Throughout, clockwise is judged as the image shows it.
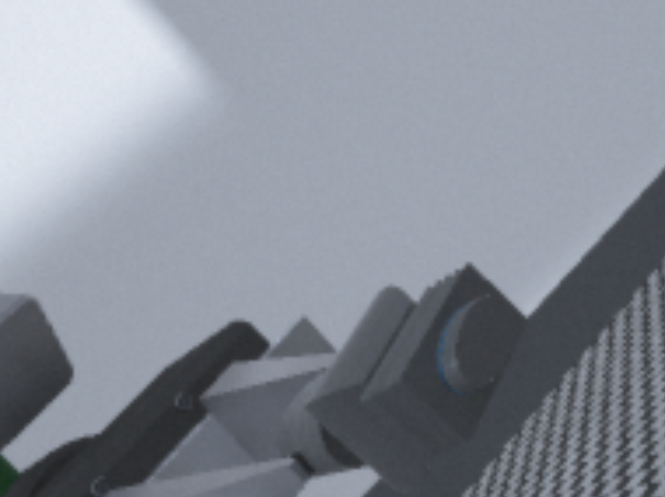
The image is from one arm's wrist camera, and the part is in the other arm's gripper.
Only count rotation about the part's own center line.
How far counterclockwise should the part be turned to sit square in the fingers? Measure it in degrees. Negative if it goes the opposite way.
-7

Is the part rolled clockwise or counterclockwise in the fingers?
Counterclockwise
